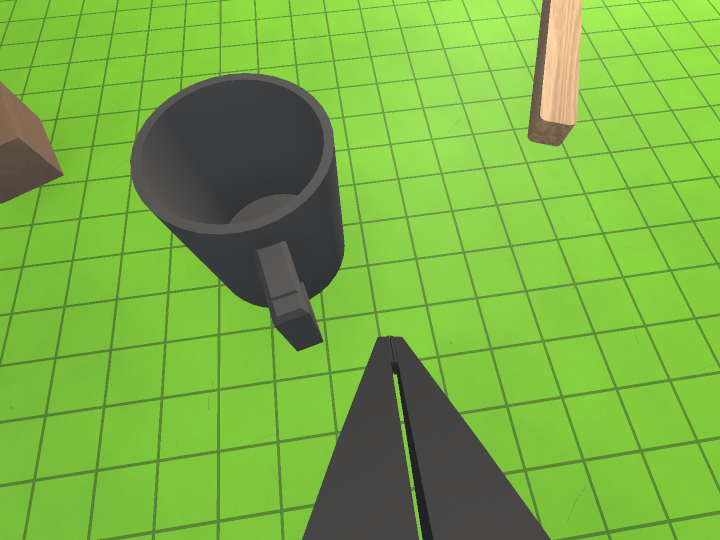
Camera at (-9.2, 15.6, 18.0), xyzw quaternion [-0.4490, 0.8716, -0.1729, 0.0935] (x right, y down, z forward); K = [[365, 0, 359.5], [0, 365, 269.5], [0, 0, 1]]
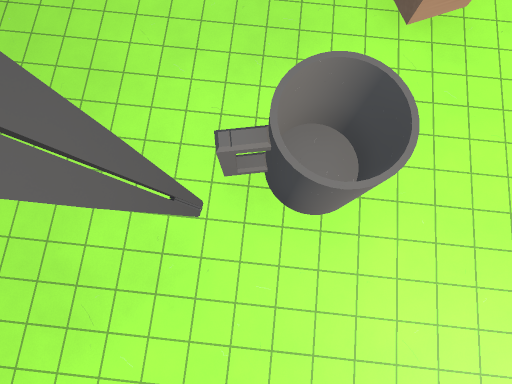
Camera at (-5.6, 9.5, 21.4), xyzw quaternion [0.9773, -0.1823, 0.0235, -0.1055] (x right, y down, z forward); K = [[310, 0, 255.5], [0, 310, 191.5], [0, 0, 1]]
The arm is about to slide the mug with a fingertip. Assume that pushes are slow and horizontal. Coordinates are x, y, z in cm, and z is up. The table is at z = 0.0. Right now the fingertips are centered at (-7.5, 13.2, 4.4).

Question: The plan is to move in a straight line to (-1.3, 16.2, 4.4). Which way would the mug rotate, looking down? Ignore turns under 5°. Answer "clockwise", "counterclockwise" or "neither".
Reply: clockwise

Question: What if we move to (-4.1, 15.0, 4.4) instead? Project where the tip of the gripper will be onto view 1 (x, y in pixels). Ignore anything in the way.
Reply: (301, 299)

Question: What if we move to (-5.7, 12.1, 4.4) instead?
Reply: (385, 289)

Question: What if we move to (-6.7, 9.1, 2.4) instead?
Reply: (448, 285)

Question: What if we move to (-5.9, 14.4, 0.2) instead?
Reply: (344, 347)

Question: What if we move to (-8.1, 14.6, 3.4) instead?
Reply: (369, 380)

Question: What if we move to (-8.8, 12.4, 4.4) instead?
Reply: (429, 358)

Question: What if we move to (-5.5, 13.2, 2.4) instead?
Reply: (359, 314)
